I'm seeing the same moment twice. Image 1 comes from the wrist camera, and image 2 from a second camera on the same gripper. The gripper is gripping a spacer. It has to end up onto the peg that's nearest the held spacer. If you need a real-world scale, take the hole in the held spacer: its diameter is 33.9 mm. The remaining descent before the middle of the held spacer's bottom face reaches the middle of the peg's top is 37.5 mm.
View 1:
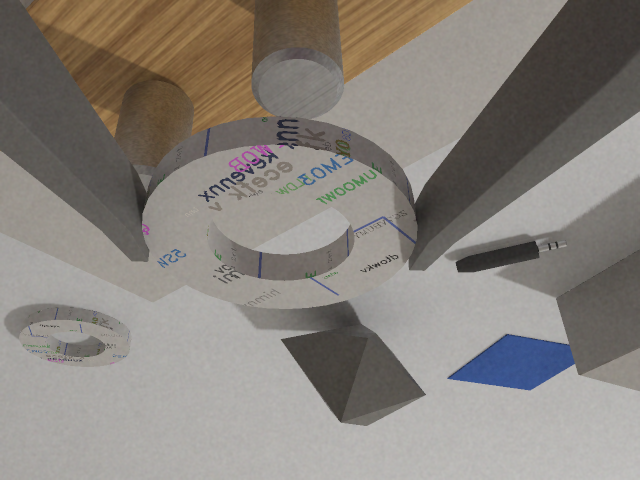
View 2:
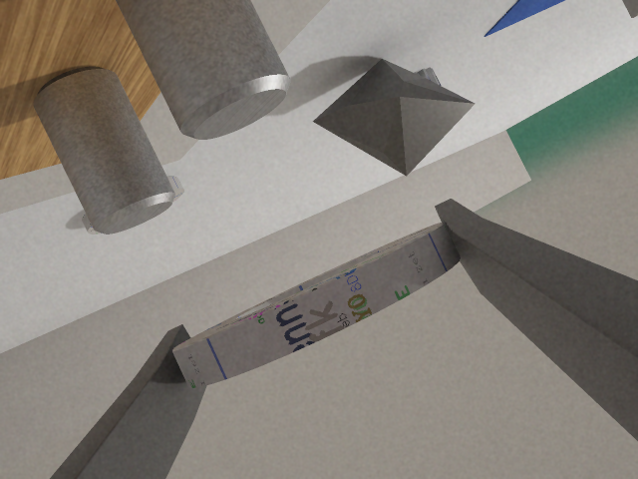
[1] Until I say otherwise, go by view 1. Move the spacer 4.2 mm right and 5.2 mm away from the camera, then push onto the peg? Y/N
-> No. That move goes the wrong way. Shift the spacer 4.2 mm right and 5.2 mm towards the camera. Then push it straight on.
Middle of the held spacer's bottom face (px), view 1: (282, 213)
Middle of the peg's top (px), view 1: (297, 91)
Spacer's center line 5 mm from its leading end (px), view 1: (281, 230)
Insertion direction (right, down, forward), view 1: [-0.03, -0.81, 0.58]
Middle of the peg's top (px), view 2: (240, 115)
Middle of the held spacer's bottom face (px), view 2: (308, 284)
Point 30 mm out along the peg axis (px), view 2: (305, 245)
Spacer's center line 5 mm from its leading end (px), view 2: (318, 305)
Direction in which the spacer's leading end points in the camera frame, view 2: [-0.42, -0.91, 0.03]
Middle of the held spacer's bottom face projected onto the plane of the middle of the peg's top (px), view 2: (231, 128)
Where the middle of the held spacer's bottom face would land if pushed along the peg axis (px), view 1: (282, 106)
